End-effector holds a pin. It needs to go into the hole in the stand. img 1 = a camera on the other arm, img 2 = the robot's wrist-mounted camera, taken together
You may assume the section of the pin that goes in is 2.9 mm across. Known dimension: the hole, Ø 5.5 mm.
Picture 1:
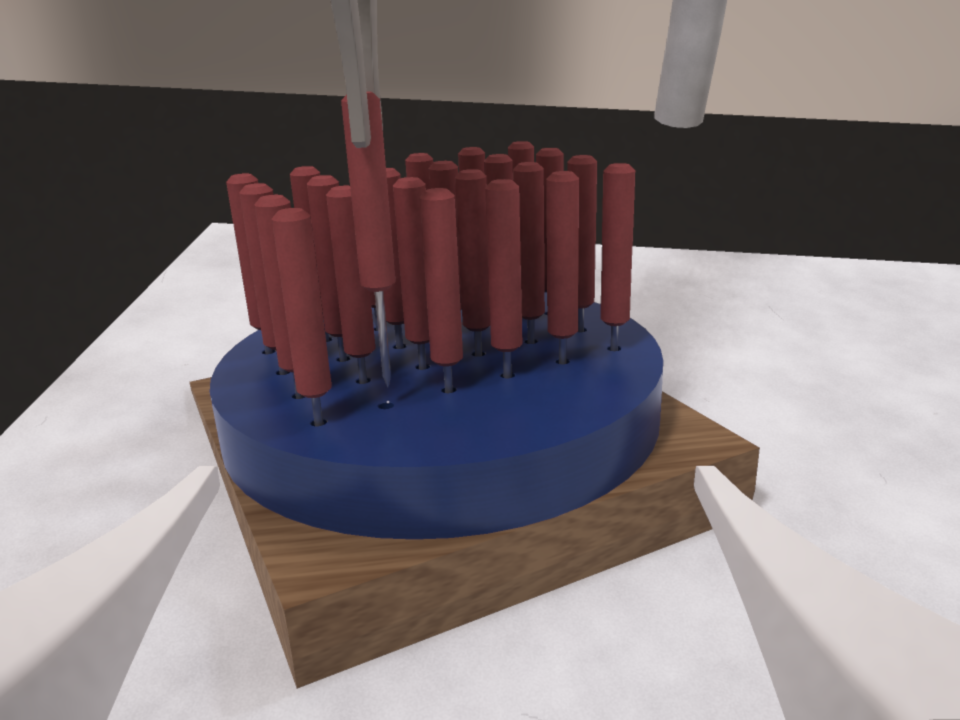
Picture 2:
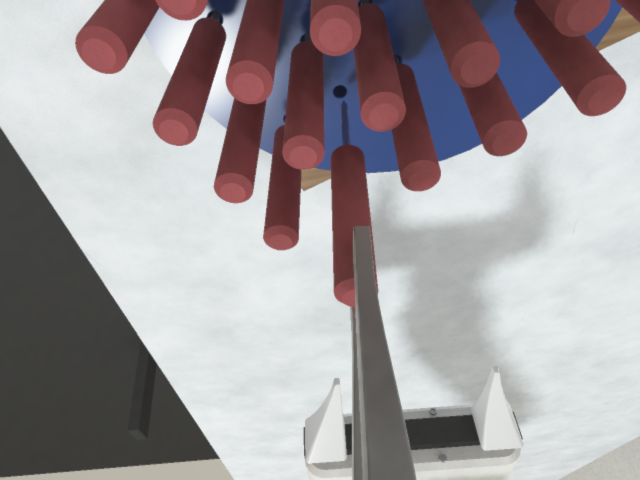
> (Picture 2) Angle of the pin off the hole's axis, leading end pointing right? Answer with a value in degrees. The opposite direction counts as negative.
0
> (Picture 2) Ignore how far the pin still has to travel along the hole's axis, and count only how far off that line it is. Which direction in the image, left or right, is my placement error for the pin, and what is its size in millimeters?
Right, 1.2 mm
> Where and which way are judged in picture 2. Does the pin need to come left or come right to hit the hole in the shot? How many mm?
Left, 1.2 mm
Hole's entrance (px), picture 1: [386, 405]
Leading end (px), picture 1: [388, 387]
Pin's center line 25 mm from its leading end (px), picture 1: [381, 318]
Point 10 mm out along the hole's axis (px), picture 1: [383, 379]
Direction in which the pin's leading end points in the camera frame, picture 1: [0.04, 0.92, 0.39]
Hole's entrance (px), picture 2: [340, 91]
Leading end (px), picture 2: [343, 100]
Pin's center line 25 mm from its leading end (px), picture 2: [346, 137]
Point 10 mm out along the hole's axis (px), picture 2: [340, 105]
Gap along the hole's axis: 6.9 mm
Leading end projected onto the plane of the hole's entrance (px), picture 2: [343, 91]
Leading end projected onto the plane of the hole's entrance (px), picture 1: [389, 405]
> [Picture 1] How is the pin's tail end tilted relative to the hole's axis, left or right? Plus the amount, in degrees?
0°
